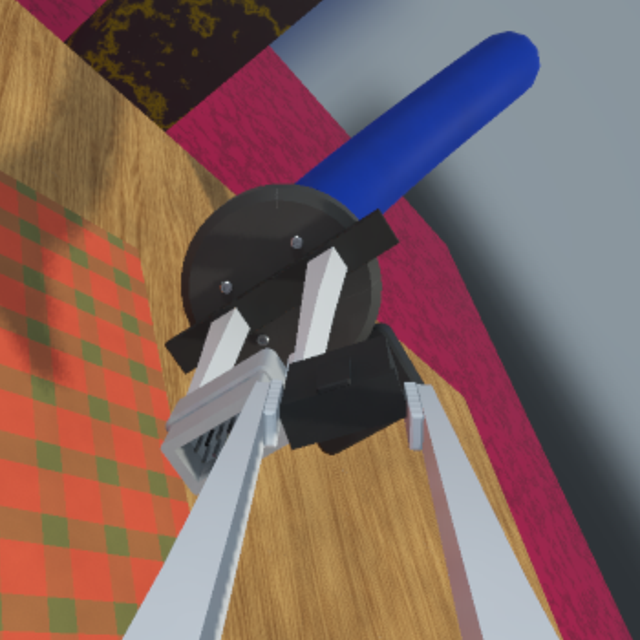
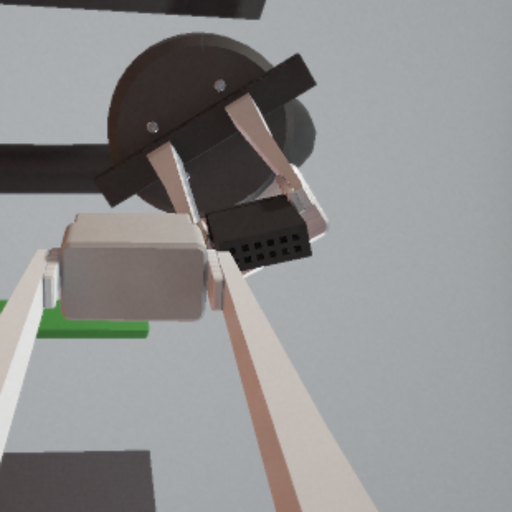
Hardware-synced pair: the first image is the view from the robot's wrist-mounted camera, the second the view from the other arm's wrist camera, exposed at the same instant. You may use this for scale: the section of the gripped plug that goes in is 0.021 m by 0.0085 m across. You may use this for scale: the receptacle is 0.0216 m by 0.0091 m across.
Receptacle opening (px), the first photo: (225, 443)
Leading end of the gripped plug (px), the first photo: (342, 366)
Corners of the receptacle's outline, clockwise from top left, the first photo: (174, 450), (254, 403), (278, 436), (197, 482)
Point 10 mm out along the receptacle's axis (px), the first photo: (218, 465)
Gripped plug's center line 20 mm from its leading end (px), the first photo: (342, 404)
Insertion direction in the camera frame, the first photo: [0.08, -0.26, 0.96]
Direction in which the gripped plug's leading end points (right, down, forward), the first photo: [0.08, -0.26, 0.96]
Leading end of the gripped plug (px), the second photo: (265, 249)
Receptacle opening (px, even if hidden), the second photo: (132, 241)
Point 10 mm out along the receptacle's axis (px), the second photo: (131, 227)
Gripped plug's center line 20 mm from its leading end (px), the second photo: (250, 222)
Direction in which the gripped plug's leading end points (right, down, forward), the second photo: [-0.03, 0.26, -0.97]
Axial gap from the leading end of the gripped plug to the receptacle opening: 0.2 mm
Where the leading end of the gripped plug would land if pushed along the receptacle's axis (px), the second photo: (265, 250)
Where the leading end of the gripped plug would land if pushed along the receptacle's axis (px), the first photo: (342, 366)
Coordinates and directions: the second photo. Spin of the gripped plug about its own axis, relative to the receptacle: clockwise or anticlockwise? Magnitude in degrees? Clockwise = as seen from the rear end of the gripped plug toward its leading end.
Clockwise, 13.9 degrees
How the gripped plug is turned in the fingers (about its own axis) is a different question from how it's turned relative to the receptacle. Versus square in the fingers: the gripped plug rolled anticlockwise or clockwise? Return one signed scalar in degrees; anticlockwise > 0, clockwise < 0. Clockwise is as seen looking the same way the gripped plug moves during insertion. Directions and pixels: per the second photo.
18.6
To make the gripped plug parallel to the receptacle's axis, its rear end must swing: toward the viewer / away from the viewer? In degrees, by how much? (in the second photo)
0.0 degrees
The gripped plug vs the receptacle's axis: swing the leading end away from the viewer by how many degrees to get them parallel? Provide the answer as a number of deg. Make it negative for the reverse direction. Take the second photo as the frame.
0.0
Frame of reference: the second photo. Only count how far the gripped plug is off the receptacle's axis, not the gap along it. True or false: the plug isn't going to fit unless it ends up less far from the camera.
True
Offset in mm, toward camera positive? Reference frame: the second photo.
-10.8 mm
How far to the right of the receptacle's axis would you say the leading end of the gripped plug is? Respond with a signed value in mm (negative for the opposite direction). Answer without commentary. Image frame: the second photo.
29.6
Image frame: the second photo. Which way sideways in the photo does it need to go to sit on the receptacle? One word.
left
